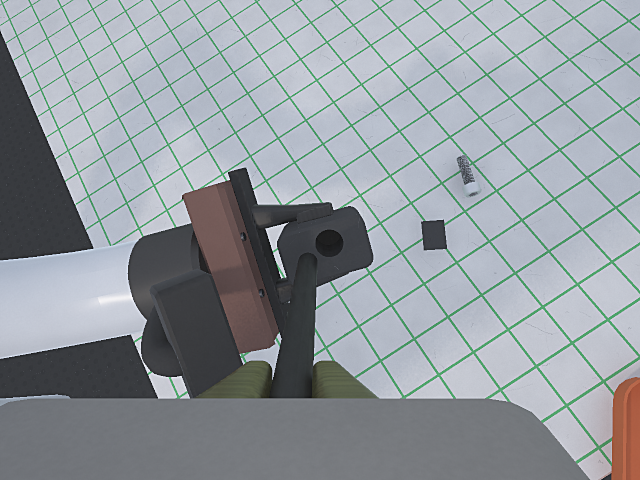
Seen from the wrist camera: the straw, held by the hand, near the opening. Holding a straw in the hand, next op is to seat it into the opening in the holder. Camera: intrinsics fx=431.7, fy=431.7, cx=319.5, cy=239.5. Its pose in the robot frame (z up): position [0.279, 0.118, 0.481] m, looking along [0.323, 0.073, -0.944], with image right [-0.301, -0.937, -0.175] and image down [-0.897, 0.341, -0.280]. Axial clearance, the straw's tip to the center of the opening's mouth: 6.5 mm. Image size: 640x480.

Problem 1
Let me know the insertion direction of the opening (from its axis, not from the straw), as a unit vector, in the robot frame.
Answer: [0.50, 0.00, -0.87]
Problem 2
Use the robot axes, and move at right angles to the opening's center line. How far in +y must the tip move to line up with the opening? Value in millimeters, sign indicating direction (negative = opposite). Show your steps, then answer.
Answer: Move right ≈ 10.9 mm, along [-0.30, -0.94, -0.17]
Move down in the image ≈ -8.3 mm, along [-0.81, 0.35, -0.47]
y: 10.9 × -0.94 + -8.3 × 0.35 = -13.2 mm
Final answer: -13.2
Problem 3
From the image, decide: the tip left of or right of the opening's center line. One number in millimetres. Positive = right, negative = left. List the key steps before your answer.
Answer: Tip at (307, 262), opening at (329, 243)
Gap along the axis ≈ 6.5 mm
Pushed straight in, it lands at (308, 258)
Its miss has a component of 21.1 px left
Scale that way ≈ 1.92 px/mm
Offset = 21.1 / 1.92 = 11.0 mm
Final answer: -11.0
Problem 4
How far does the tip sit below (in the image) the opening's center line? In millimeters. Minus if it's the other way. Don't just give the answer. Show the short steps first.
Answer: Tip at (307, 262), opening at (329, 243)
Gap along the axis ≈ 6.5 mm
Pushed straight in, it lands at (308, 258)
Its miss has a component of 15.6 px down in the image
Scale that way ≈ 1.87 px/mm
Offset = 15.6 / 1.87 = 8.3 mm
Final answer: 8.3
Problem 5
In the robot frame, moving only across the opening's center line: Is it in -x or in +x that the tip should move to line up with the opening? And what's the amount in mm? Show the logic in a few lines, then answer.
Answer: Move right ≈ 10.9 mm, along [-0.30, -0.94, -0.17]
Move down in the image ≈ -8.3 mm, along [-0.81, 0.35, -0.47]
x: 10.9 × -0.3 + -8.3 × -0.81 = 3.5 mm
Final answer: +x, 3.5 mm
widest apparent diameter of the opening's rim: 28 px
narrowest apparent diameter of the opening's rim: 27 px
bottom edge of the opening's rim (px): (329, 257)
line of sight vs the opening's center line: 12°
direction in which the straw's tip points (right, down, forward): [0.00, -0.21, 0.98]
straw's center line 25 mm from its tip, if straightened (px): (306, 276)
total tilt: 0°
